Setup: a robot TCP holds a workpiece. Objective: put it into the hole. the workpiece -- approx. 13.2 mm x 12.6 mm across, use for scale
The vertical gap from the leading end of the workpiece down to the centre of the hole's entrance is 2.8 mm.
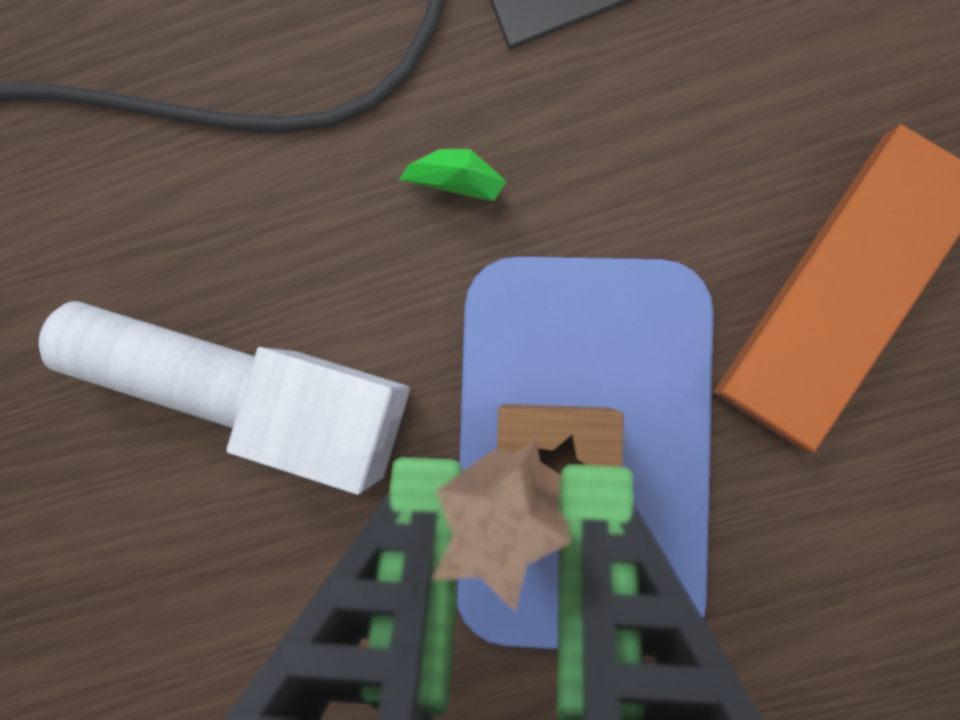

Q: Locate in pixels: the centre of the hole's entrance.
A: (559, 471)
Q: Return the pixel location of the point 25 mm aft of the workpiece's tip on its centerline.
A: (516, 488)
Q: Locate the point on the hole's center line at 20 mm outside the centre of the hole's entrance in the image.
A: (563, 487)
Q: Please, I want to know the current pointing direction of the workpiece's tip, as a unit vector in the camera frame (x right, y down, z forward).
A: [0.10, 0.07, 0.99]
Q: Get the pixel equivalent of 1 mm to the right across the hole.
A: 5.4
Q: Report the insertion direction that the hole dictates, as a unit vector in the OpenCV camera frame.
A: [0.07, 0.03, 1.00]
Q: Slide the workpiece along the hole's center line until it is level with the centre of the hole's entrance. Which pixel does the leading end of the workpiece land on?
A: (522, 471)
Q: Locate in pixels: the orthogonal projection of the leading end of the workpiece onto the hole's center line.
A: (559, 473)
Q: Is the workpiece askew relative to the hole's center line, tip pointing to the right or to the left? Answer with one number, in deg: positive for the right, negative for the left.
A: 1
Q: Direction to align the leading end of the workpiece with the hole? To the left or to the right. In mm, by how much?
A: 7 mm right
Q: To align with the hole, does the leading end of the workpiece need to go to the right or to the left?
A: Right
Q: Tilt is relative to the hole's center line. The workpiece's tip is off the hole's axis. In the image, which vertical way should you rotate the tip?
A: Up
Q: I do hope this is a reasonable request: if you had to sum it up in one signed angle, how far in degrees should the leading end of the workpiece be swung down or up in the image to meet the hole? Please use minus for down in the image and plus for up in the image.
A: +2°
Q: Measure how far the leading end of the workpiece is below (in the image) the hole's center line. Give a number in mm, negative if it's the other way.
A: 0
